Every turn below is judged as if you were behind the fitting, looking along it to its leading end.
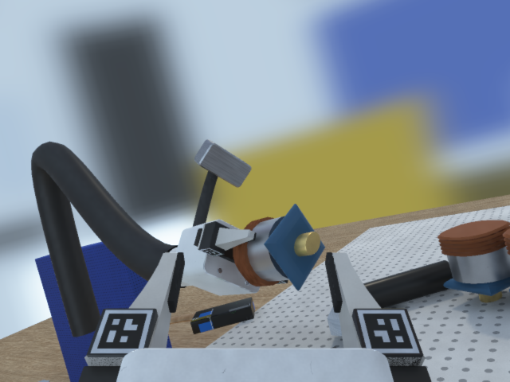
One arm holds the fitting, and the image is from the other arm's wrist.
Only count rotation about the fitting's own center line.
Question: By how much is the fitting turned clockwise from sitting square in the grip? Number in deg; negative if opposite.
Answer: -28
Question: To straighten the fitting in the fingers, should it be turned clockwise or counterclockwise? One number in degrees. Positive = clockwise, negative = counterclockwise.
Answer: 28
